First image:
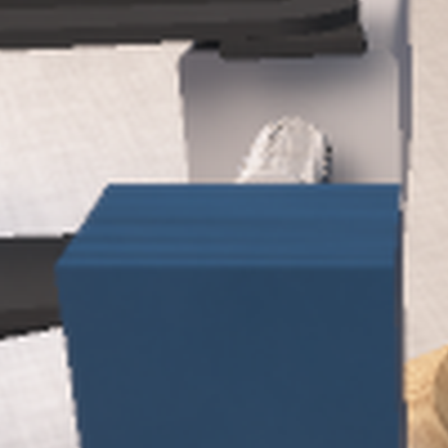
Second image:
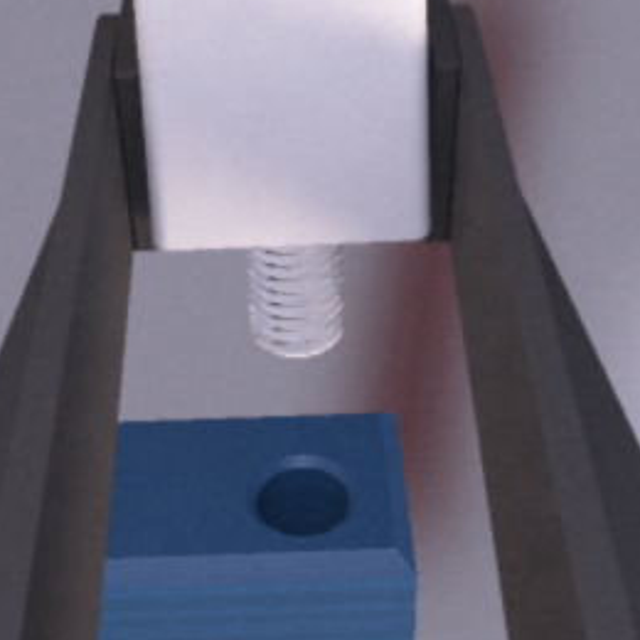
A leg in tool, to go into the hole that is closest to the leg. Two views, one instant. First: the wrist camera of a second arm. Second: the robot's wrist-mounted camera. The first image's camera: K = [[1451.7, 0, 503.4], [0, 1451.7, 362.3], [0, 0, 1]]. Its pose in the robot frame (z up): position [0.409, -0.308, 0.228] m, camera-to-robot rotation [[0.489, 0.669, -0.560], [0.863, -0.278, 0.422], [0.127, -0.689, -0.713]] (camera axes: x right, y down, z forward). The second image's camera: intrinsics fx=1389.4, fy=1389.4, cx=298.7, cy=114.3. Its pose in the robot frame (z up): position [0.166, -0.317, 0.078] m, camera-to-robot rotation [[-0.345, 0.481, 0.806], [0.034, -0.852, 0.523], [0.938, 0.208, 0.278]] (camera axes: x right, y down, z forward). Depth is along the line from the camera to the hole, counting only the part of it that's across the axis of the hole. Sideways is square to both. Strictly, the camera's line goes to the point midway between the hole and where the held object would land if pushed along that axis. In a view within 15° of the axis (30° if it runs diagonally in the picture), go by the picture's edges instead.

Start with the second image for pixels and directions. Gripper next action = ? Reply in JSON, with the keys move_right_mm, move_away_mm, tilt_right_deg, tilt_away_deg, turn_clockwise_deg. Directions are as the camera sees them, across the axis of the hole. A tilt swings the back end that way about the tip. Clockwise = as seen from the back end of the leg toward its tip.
{"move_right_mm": 0.2, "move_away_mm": -0.2, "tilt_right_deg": 1, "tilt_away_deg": -1, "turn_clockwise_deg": 0}
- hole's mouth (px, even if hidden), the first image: (241,298)
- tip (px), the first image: (271,211)
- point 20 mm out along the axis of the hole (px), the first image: (265,222)
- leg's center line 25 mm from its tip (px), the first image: (298,144)
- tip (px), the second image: (297,330)
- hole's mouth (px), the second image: (302,494)
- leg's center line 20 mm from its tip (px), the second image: (289,170)
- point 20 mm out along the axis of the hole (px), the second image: (299,359)
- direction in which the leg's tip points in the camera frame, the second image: [0.04, 0.87, 0.48]
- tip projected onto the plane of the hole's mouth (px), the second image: (301,493)
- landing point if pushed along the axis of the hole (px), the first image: (243,300)
